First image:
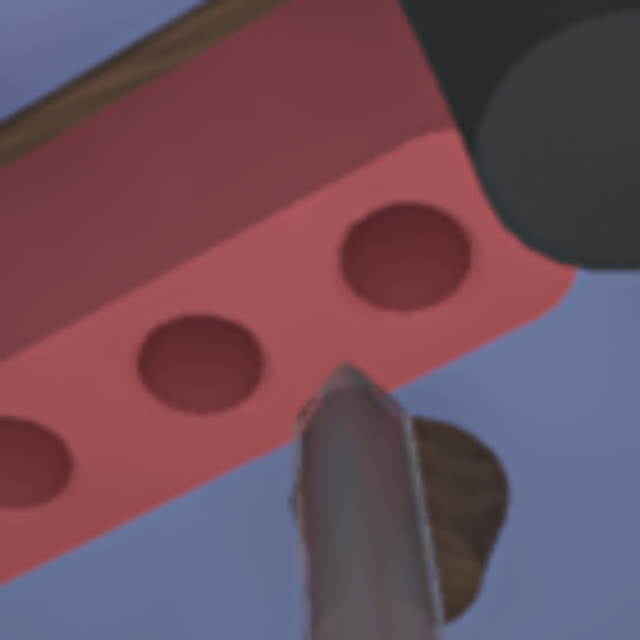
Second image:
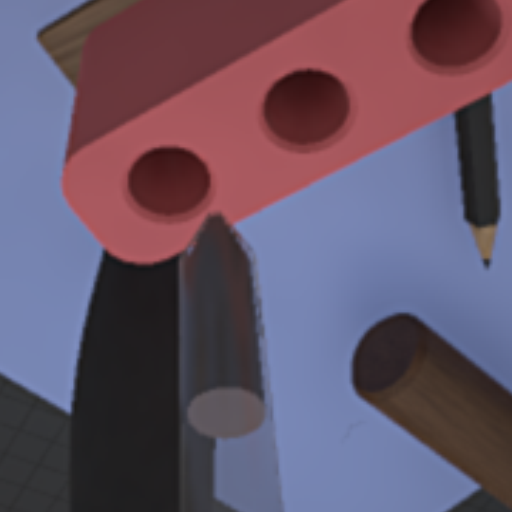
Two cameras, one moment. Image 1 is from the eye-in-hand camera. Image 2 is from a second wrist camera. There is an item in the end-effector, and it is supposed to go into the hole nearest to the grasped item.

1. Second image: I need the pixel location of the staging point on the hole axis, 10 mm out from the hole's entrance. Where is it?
(169, 215)

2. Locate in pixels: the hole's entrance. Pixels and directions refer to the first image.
(406, 264)

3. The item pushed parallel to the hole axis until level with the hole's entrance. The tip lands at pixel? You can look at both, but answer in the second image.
(211, 168)

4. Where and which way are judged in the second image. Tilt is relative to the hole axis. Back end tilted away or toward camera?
away

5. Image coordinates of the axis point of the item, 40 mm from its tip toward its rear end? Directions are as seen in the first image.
(372, 627)

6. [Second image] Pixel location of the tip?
(215, 217)

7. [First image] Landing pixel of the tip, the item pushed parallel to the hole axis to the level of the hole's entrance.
(340, 290)

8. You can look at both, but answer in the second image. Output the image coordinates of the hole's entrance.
(169, 184)

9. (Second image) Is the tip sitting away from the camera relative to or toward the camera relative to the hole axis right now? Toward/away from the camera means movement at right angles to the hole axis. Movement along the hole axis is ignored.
Toward

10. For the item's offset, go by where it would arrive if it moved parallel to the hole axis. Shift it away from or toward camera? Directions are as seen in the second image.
Away

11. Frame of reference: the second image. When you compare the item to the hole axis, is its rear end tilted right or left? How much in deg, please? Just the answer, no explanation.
Left, 1°

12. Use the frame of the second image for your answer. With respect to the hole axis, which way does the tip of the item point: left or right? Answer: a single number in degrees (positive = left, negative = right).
-1

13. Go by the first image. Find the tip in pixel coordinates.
(345, 374)

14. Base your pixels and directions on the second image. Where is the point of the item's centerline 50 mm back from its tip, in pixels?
(229, 463)

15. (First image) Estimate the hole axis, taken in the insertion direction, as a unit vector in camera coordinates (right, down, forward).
[0.00, -0.46, 0.89]
